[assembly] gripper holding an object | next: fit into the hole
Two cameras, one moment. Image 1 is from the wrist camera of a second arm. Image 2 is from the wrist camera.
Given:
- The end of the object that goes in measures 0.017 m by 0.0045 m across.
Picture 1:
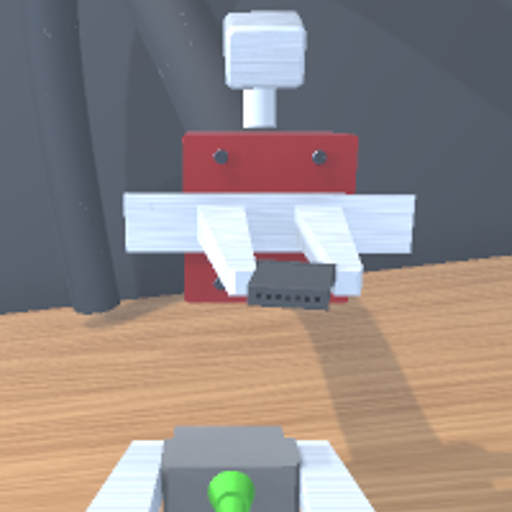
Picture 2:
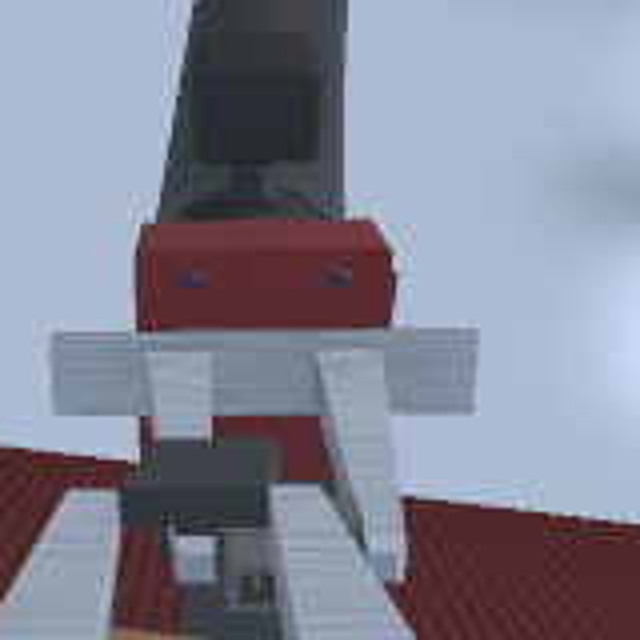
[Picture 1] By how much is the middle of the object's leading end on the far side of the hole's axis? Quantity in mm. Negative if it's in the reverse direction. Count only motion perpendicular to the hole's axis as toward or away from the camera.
-23.9

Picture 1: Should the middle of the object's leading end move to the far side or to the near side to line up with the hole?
far side

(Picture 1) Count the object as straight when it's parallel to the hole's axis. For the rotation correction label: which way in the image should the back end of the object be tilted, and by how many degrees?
Left, 10°

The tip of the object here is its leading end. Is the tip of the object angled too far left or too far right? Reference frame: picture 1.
Too far left
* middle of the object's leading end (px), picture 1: (287, 297)
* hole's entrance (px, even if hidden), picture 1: (228, 446)
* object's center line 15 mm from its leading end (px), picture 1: (292, 281)
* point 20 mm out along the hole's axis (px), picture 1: (225, 416)
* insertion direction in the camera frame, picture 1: [0.03, 0.32, -0.95]
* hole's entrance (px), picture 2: (296, 587)
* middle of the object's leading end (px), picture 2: (218, 452)
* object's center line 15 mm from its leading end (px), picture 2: (203, 484)
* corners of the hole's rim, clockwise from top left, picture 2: (239, 573), (353, 571), (352, 601), (239, 603)
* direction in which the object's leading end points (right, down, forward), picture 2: [0.17, -0.29, 0.94]
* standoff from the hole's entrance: 12.9 mm
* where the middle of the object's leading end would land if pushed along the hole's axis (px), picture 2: (214, 422)
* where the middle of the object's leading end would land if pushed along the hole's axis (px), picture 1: (294, 308)
